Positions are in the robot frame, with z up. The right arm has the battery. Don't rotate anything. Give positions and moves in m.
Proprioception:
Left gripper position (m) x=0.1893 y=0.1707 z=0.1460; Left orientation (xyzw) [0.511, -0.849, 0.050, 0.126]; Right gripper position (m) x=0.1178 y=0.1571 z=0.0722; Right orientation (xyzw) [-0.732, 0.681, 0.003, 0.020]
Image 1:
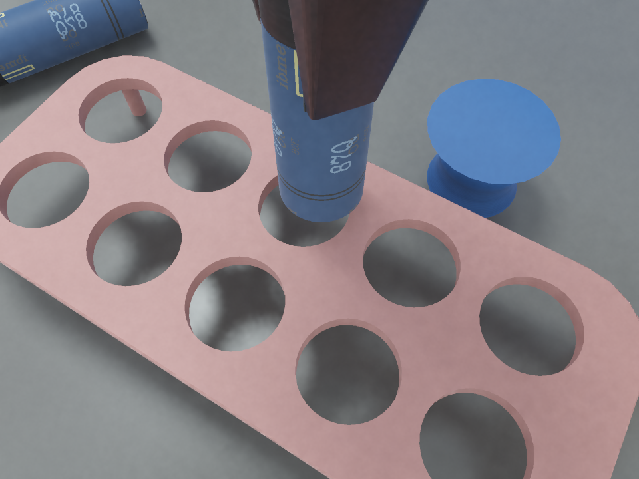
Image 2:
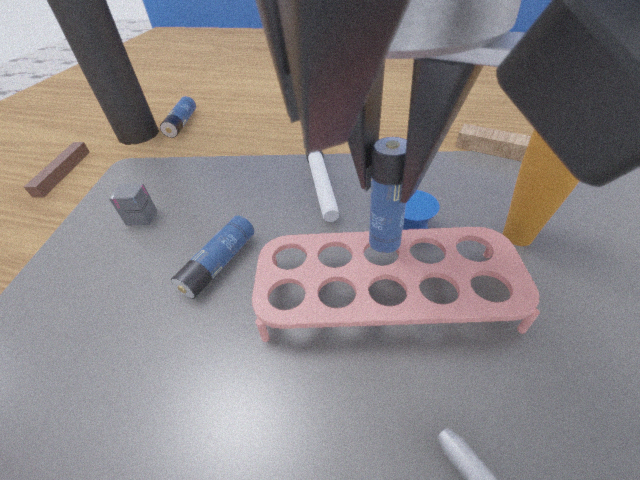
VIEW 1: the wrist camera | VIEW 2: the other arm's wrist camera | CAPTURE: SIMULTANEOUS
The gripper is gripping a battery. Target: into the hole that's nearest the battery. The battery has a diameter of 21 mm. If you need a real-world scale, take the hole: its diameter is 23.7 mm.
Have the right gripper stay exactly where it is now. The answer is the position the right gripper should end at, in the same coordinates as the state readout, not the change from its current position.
x=0.1178 y=0.1571 z=0.0722
